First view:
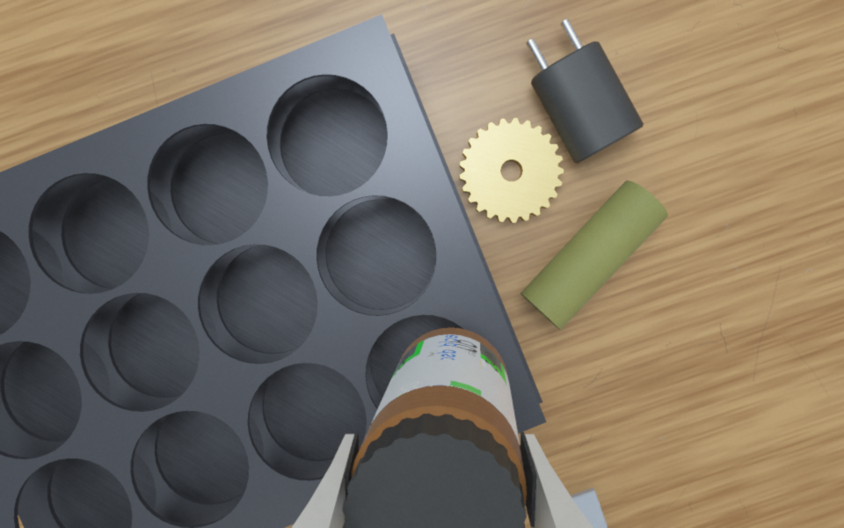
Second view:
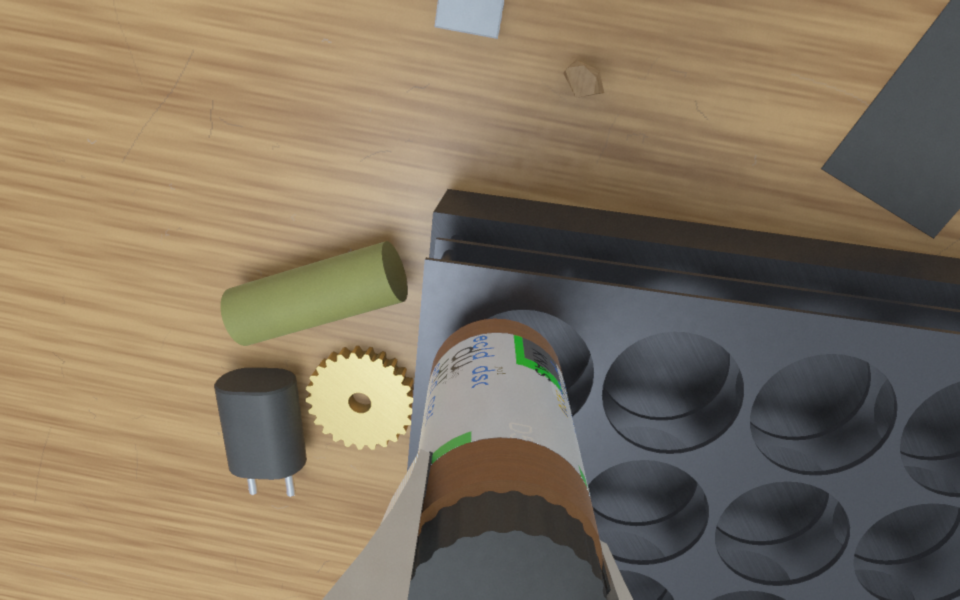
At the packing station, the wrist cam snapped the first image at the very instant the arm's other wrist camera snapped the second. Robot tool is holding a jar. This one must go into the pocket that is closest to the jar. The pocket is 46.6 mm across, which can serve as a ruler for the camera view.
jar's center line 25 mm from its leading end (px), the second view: [497, 415]
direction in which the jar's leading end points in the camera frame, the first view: [0.07, -0.11, 0.99]
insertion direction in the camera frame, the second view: [0.09, -0.38, 0.92]
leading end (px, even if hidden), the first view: [451, 381]

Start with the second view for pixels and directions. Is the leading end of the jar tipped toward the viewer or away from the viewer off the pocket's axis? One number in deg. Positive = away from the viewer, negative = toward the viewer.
2

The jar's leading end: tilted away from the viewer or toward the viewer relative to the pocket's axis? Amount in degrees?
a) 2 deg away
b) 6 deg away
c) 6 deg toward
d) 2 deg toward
a

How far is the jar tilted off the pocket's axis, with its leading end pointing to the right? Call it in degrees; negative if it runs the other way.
-6
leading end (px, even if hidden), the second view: [495, 376]

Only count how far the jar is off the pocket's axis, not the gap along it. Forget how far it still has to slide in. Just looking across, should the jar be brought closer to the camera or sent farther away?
farther away

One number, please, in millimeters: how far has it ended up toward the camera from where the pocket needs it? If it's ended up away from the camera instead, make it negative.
+4 mm

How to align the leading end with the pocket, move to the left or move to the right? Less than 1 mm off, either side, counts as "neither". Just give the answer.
right

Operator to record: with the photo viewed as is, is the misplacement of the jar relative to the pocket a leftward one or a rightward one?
Leftward
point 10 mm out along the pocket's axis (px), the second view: [522, 388]
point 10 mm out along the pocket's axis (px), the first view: [424, 379]
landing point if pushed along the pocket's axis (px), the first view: [450, 374]
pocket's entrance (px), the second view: [524, 373]
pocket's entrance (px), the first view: [425, 374]
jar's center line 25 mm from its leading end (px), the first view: [448, 403]
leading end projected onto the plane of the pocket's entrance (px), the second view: [498, 359]

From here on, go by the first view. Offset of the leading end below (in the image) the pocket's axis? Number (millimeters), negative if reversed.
0

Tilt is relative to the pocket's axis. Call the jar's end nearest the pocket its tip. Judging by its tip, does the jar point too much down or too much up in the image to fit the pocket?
up

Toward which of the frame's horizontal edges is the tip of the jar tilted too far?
Toward the top edge
